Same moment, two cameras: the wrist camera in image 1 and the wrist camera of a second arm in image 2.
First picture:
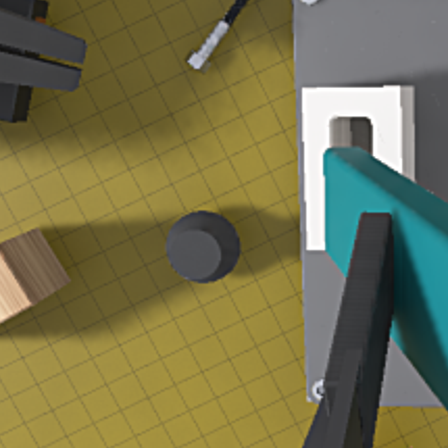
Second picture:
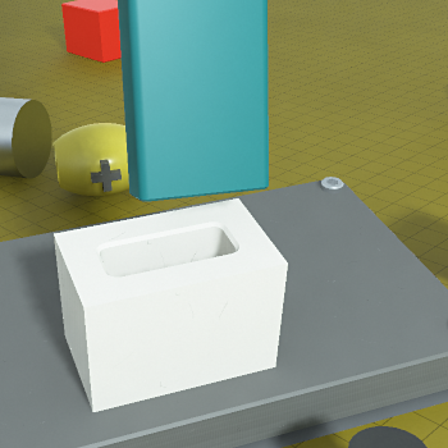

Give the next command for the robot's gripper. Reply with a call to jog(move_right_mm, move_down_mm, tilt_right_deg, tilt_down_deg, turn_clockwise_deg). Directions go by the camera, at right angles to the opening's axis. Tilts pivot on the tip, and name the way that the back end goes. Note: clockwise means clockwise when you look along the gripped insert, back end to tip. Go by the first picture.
jog(0.2, -6.5, -22, -4, -1)
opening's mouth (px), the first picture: (353, 169)
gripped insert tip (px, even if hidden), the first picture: (343, 200)
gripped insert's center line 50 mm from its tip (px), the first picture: (392, 247)
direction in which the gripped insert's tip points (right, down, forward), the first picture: [-0.28, -0.22, 0.93]
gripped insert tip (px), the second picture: (199, 191)
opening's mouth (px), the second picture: (167, 248)
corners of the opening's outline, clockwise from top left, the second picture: (97, 246), (219, 222), (239, 249), (111, 276)
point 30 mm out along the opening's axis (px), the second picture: (167, 114)
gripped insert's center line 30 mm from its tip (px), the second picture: (193, 31)
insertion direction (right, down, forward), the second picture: [0.01, 0.76, 0.65]
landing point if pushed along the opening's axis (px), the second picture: (197, 243)
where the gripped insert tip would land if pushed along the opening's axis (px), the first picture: (352, 194)
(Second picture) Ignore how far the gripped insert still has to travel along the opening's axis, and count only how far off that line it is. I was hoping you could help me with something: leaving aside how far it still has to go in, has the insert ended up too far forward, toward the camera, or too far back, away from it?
back
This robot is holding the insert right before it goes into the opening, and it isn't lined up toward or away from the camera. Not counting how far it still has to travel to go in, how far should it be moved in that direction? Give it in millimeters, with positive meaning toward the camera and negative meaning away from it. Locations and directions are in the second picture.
+2.0 mm
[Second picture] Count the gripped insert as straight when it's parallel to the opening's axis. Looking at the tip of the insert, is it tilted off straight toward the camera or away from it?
Toward
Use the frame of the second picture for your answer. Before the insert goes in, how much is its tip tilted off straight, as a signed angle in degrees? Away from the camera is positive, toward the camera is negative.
-22°
